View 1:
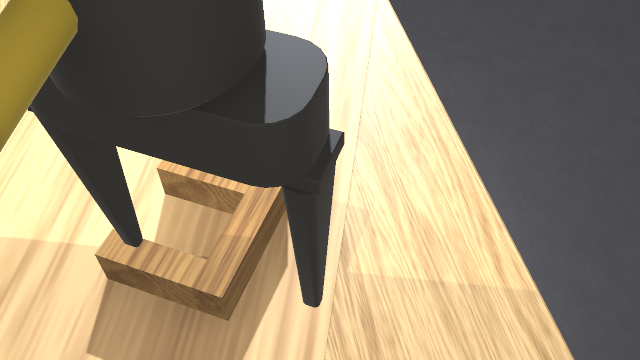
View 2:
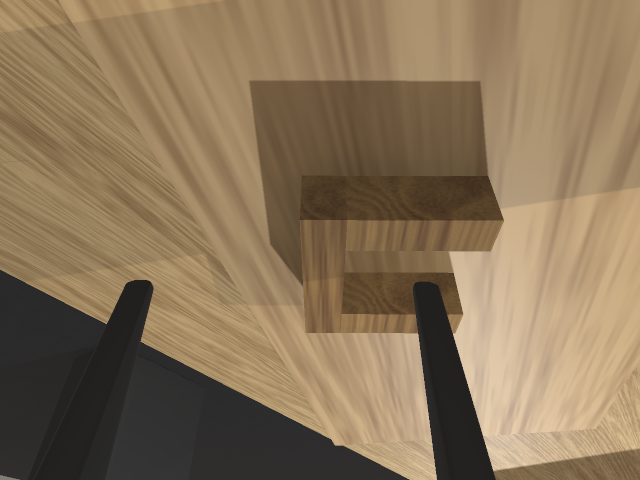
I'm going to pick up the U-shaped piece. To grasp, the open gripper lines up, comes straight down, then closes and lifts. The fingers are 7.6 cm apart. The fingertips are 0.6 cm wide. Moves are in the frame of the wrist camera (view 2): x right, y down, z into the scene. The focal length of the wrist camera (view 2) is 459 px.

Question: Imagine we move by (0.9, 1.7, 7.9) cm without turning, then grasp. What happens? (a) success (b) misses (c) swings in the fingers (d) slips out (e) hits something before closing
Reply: e
